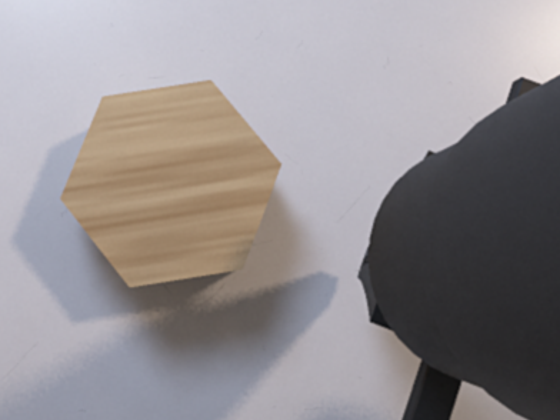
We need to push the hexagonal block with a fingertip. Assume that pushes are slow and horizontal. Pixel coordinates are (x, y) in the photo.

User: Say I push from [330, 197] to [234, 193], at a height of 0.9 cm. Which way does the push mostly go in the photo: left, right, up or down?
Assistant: left

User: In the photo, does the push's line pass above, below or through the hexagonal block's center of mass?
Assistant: Through it

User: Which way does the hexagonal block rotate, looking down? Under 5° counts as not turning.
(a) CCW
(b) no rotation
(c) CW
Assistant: b
